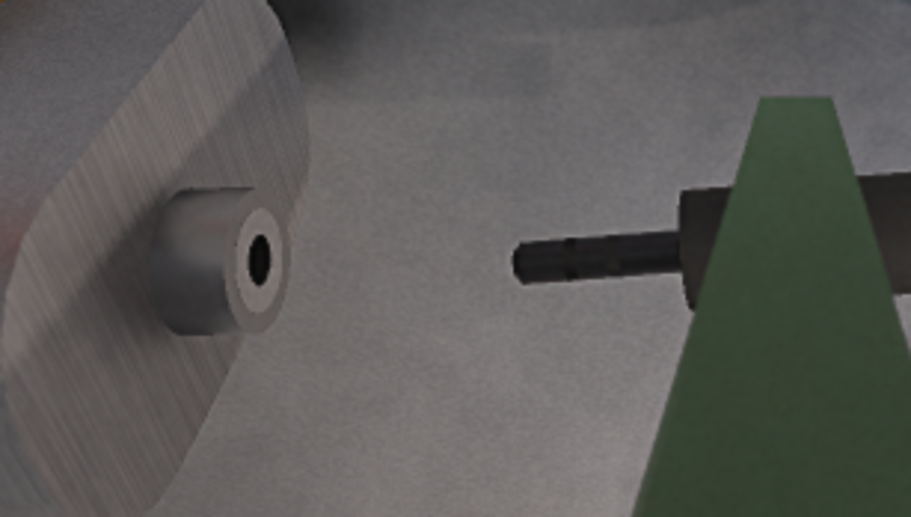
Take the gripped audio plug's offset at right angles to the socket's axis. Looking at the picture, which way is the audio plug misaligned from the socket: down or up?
Down

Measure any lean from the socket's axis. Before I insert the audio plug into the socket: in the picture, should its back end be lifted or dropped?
Dropped

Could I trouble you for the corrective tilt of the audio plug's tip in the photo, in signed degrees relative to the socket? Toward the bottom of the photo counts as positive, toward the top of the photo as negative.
-3.6°

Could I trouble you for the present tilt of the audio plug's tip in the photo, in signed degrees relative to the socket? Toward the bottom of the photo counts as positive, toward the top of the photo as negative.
+3.6°
